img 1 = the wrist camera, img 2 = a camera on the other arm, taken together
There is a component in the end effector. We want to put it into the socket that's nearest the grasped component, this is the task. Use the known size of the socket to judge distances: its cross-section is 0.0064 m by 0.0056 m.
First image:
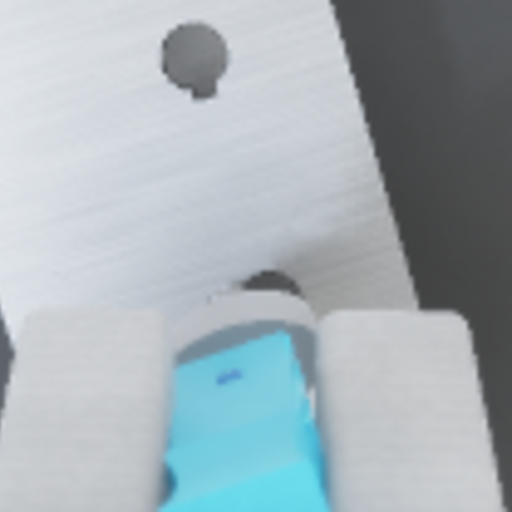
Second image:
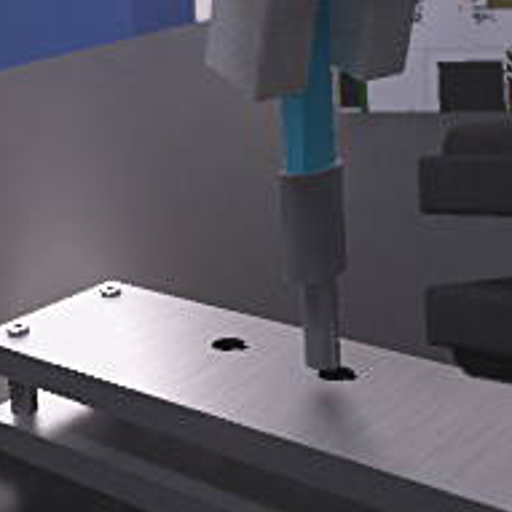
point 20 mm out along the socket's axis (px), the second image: [329, 251]
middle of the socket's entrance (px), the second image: [336, 373]
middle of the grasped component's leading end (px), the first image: [231, 315]
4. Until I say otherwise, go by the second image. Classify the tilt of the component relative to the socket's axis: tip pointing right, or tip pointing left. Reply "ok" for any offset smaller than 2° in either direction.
ok
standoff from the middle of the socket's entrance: 2.6 mm
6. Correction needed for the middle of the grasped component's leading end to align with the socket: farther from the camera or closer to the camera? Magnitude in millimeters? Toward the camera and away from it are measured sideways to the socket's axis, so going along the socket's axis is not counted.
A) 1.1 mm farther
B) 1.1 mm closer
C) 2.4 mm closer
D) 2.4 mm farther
D
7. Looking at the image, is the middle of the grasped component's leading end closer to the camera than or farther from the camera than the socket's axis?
closer
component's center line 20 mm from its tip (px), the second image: [314, 239]
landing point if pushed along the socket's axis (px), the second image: [321, 380]
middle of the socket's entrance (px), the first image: [269, 304]
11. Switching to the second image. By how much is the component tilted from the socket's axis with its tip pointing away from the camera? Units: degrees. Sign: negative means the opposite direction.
-1
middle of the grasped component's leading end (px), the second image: [320, 364]
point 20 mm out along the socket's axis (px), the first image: [273, 341]
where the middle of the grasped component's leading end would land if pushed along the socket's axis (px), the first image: [231, 310]
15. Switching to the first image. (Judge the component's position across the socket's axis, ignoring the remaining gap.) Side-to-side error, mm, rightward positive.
-3.2 mm
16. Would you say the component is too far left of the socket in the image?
Yes
